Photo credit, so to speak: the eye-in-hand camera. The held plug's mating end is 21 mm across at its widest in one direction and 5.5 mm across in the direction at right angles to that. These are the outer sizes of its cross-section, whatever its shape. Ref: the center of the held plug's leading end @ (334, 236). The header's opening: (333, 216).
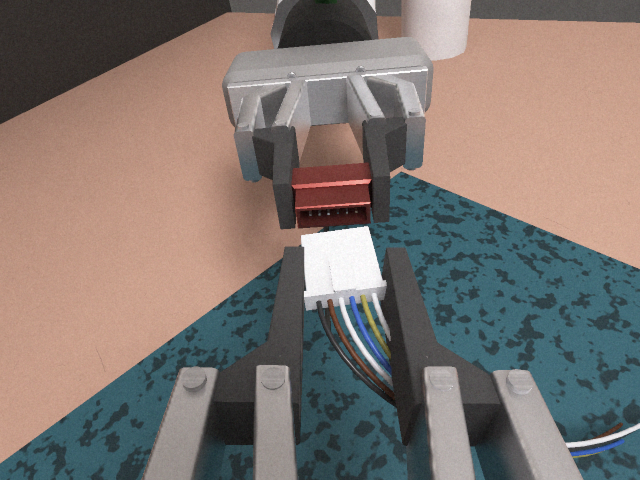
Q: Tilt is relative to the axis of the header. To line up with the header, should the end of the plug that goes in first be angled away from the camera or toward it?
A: away

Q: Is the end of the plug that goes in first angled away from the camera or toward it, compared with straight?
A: toward

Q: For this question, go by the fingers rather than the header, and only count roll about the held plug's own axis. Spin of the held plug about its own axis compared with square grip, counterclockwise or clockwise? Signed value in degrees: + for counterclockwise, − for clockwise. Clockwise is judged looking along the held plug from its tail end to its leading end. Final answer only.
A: 6

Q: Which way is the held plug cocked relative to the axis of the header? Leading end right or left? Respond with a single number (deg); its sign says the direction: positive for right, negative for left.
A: -5

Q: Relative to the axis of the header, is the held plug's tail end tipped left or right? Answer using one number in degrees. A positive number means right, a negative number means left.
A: 5

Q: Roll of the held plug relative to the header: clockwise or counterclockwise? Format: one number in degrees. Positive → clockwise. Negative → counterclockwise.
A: -1

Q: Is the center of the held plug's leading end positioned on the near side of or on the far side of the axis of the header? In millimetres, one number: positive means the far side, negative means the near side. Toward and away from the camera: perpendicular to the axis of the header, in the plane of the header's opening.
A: 2

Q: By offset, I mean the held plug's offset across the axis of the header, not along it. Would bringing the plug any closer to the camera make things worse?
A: No
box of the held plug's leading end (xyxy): [300, 225, 368, 247]
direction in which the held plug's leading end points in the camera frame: [-0.10, -0.69, 0.71]
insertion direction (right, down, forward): [0.00, -0.62, 0.78]
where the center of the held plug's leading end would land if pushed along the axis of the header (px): (334, 221)
